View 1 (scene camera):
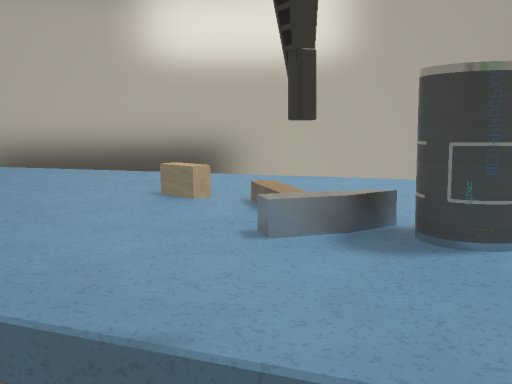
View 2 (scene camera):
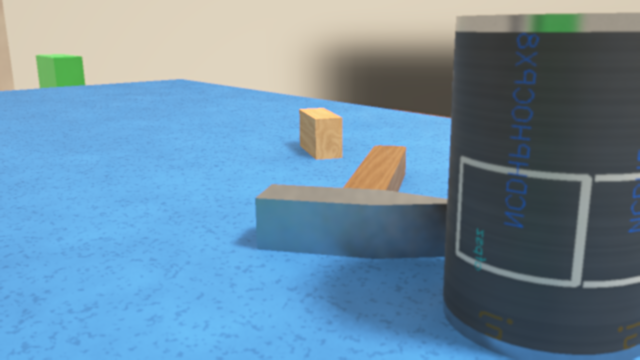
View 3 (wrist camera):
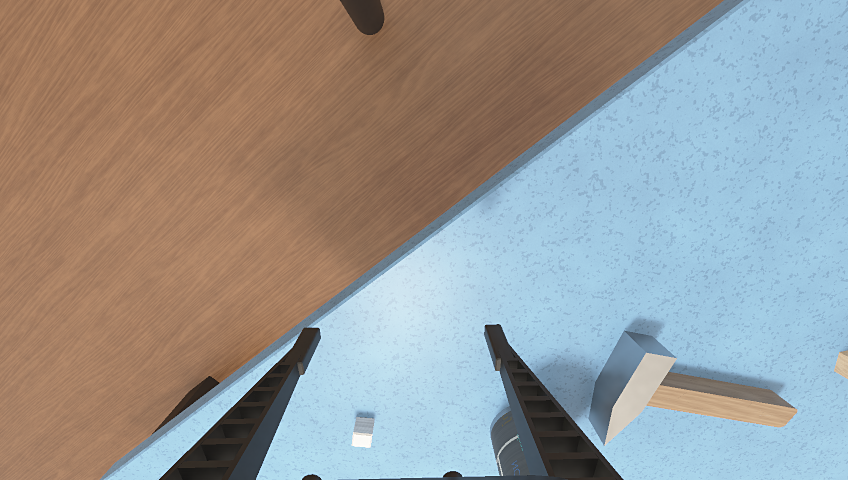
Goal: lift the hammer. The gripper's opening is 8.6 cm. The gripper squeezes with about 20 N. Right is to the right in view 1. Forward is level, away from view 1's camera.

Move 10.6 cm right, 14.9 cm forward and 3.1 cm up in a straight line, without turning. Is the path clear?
No.
